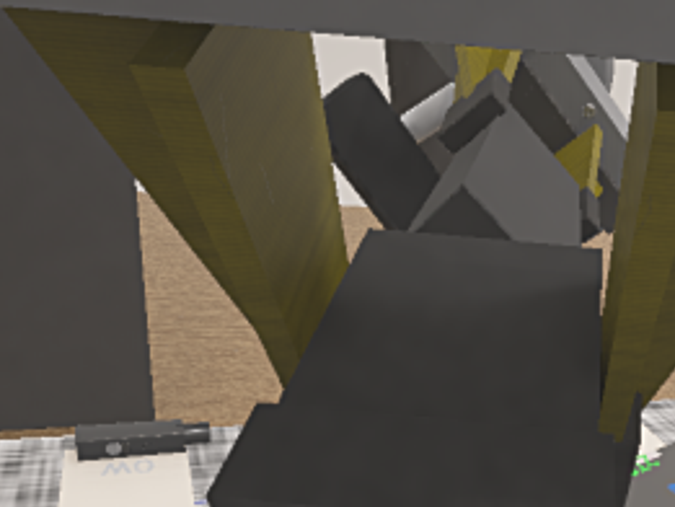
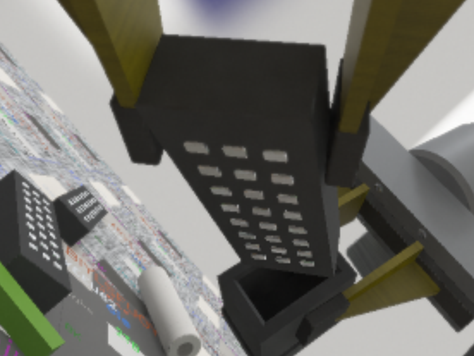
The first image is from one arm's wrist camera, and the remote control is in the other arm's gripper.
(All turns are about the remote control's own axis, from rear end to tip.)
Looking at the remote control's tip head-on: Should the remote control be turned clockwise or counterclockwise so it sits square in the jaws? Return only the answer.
Clockwise
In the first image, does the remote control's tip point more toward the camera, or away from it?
Toward
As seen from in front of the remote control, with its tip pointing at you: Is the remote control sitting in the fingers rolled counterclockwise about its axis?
Yes
